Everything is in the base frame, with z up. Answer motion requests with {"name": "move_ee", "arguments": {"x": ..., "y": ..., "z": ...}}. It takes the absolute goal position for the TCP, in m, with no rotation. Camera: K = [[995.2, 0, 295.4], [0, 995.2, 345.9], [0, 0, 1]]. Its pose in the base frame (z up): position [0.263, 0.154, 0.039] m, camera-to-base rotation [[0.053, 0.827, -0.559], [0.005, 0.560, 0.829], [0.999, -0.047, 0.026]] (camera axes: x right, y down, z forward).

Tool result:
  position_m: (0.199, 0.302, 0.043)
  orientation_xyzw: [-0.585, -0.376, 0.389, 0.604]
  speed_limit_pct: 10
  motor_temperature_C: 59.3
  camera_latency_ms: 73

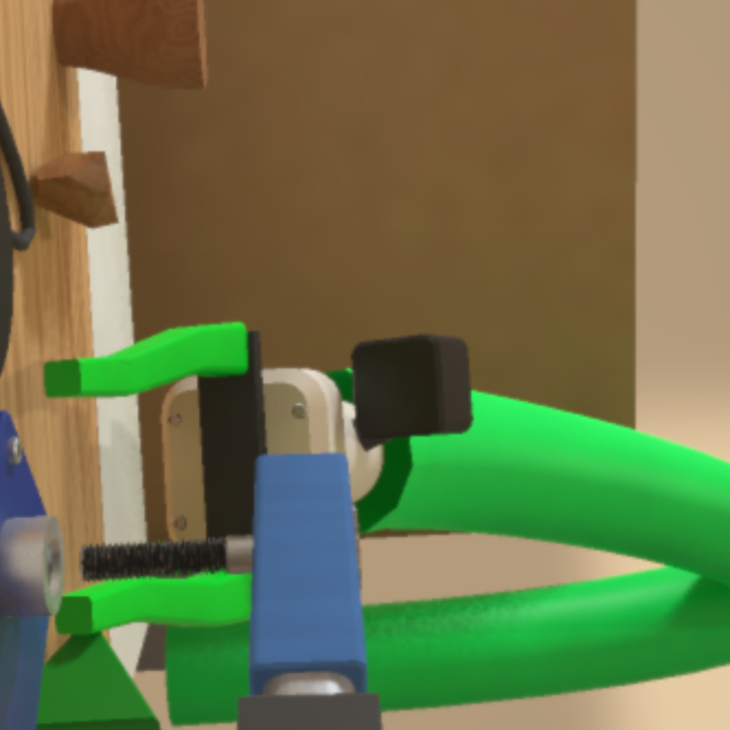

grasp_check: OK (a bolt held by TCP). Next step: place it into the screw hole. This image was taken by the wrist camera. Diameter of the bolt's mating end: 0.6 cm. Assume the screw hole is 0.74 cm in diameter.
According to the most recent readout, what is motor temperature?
59.3 C
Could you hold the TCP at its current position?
{"name": "move_ee", "arguments": {"x": 0.199, "y": 0.302, "z": 0.043}}
